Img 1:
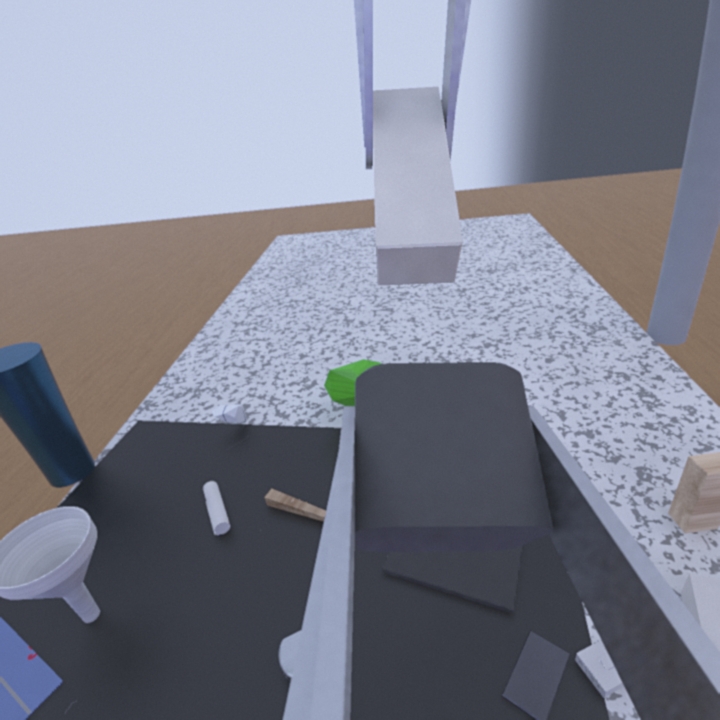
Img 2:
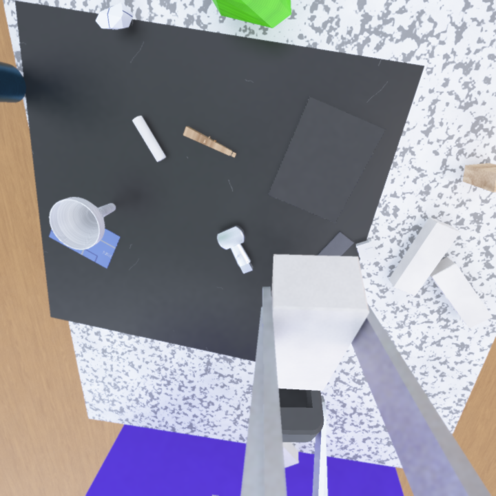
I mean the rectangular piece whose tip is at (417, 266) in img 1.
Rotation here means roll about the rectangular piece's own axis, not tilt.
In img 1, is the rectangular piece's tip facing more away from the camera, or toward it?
Toward

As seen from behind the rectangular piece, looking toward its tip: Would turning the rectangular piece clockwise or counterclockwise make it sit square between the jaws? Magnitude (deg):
Counterclockwise, 3°

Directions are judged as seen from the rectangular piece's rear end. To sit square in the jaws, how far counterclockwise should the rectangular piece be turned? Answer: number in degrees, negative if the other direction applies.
3
